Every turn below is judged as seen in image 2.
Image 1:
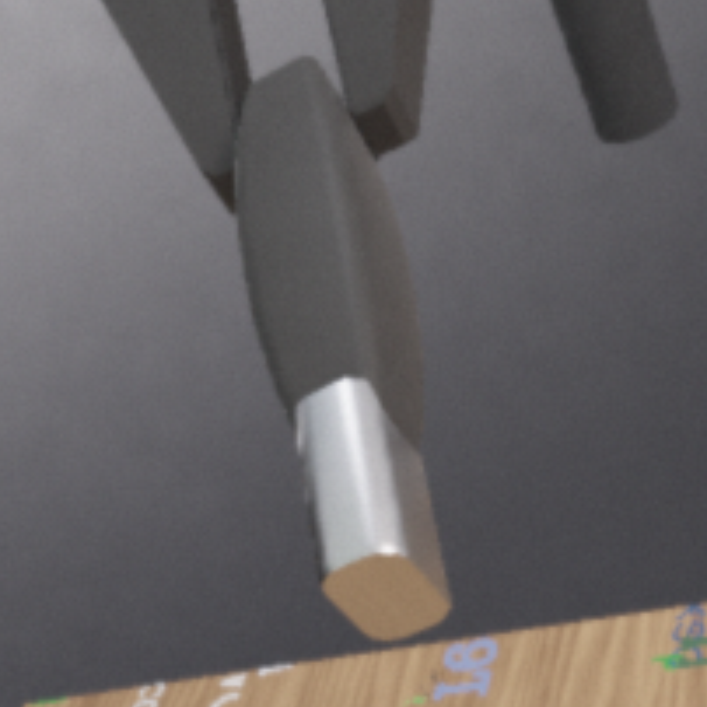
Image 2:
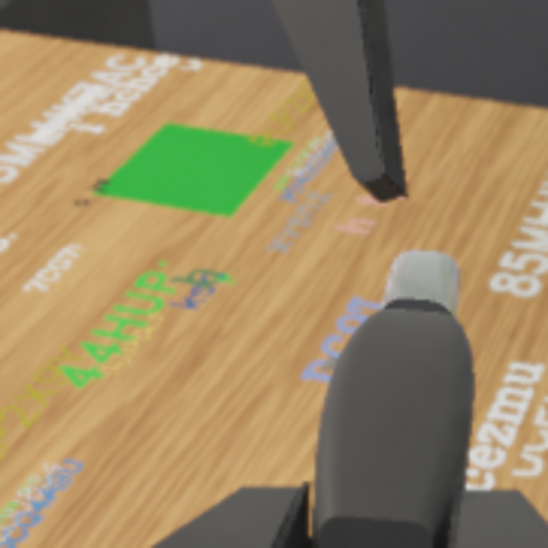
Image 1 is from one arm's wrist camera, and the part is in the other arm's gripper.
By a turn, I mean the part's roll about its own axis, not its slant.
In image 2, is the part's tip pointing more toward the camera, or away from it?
Away
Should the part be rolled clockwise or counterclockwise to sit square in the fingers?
Counterclockwise
